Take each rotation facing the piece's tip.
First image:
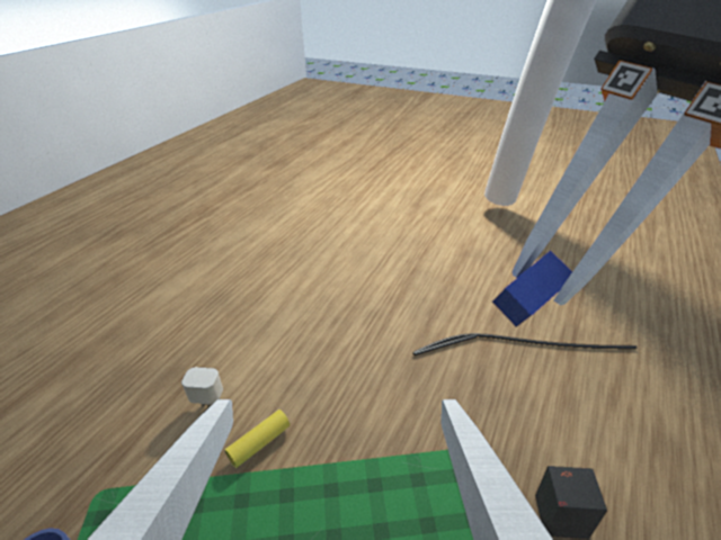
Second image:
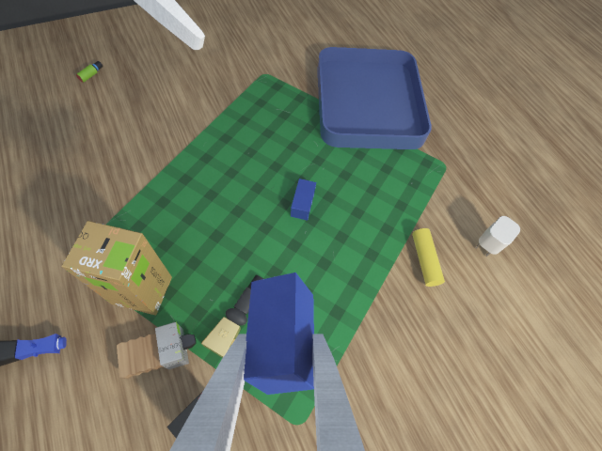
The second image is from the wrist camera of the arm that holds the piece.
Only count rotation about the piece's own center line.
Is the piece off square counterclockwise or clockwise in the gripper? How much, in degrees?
clockwise, 22 deg
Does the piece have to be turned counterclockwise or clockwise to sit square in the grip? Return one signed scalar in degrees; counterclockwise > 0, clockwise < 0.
22
